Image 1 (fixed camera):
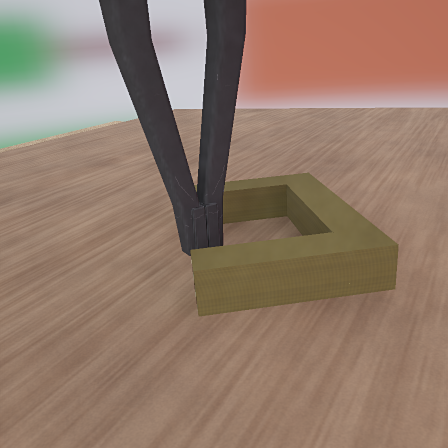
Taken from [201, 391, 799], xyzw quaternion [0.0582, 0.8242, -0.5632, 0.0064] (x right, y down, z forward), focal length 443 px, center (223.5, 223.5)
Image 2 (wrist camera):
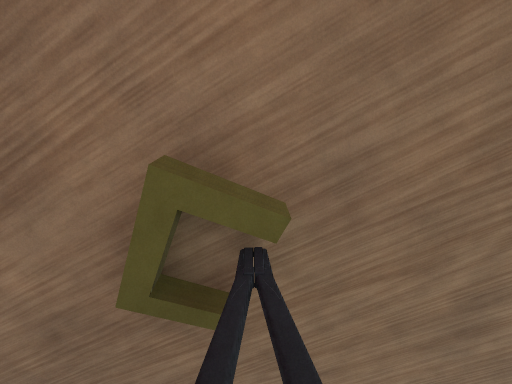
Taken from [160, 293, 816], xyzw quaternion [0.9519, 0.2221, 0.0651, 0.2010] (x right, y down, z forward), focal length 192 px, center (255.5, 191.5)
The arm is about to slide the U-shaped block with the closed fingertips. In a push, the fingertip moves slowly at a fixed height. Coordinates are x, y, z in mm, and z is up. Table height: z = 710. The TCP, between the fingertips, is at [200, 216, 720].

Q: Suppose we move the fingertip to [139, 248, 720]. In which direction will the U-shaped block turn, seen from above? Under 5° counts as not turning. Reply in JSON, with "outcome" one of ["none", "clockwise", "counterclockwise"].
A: {"outcome": "counterclockwise"}

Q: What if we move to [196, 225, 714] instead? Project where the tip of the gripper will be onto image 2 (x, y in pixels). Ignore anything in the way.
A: [254, 235]

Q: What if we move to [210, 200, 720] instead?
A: [256, 275]

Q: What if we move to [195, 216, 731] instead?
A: [246, 263]
